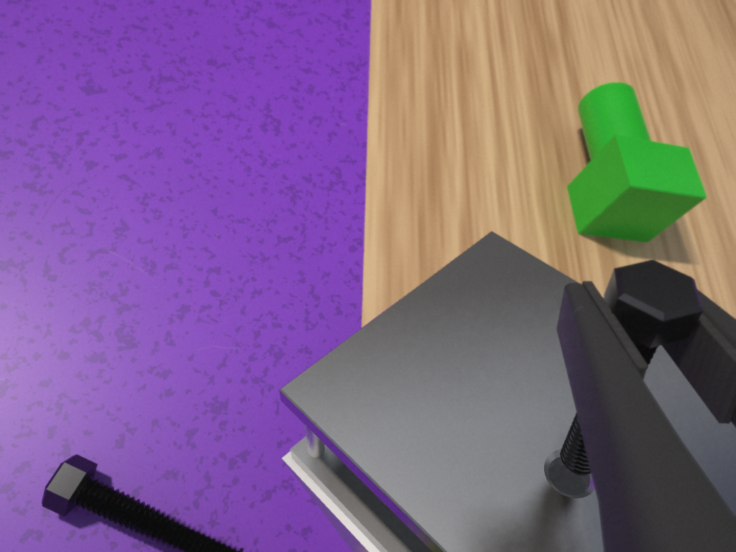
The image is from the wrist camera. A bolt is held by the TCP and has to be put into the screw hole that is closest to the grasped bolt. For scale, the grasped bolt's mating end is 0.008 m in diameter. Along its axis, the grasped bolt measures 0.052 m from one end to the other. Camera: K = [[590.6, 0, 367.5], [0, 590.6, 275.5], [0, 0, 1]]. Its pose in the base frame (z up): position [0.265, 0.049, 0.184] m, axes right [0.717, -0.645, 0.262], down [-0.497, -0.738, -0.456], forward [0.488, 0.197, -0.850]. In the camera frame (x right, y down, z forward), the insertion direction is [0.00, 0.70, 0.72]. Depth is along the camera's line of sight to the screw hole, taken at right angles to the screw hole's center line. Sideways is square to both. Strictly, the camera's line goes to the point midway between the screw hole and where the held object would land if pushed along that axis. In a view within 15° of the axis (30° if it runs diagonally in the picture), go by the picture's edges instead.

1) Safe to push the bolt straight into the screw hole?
Not yet. Swing the bolt's rear end 3 degrees toward the viewer, pivoting on its leading end. Move the bolt 0.0018 m away from the viewer. Then slide it straight in.
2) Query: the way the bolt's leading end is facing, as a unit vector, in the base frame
[-0.04, -0.41, -0.91]
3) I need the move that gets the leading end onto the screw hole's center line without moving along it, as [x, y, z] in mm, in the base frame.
[1.8, 0.3, -0.1]
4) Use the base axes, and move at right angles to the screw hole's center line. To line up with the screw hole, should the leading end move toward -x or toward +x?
+x
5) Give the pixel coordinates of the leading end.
(577, 460)
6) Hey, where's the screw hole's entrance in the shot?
(570, 472)
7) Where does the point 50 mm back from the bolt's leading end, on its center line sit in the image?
(653, 295)
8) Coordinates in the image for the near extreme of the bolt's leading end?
(570, 473)
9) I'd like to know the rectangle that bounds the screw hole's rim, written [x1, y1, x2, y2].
[549, 454, 591, 492]
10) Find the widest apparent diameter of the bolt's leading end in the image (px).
39 px
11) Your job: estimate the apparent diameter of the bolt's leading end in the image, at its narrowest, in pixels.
29 px
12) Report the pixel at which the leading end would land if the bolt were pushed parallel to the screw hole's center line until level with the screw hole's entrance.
(567, 479)
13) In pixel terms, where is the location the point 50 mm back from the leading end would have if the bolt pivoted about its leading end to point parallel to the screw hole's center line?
(659, 308)
